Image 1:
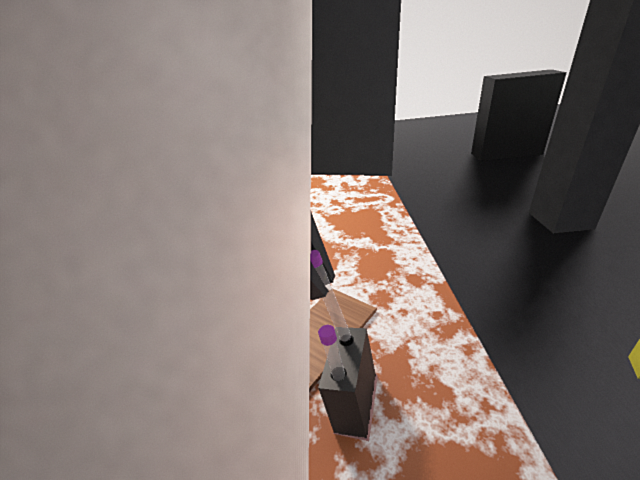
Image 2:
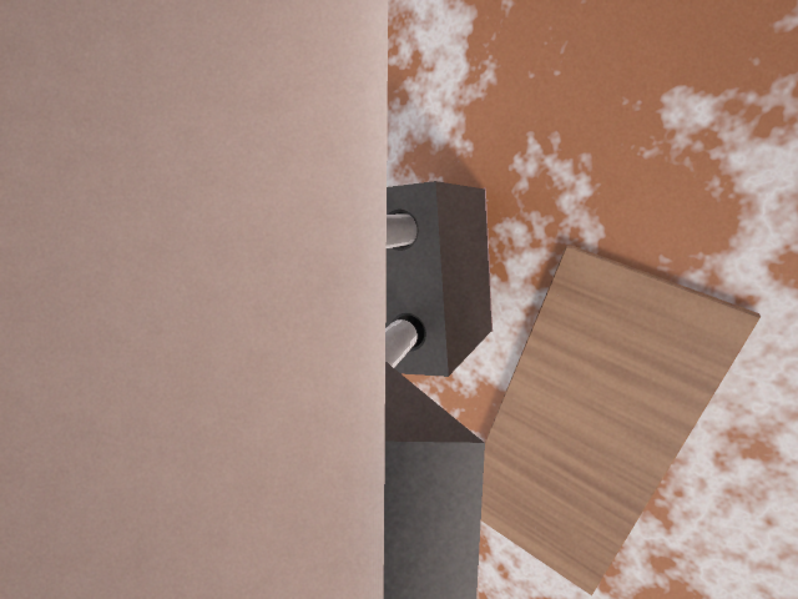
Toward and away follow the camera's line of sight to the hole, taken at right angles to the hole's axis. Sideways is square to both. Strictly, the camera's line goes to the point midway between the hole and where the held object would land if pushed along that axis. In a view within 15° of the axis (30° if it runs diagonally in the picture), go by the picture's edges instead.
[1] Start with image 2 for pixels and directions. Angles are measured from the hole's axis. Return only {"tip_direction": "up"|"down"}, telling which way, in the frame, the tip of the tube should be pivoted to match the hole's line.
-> {"tip_direction": "down"}
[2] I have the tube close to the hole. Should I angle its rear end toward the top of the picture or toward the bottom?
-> Top
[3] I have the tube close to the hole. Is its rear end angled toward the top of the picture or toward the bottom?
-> Bottom
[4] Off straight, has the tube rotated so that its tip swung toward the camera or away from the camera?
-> Away from the camera
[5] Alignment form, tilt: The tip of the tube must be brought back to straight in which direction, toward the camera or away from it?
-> The tip must be brought back 6° toward the camera.
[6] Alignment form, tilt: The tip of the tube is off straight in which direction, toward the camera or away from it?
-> The tip is off straight by 6° away from the camera.
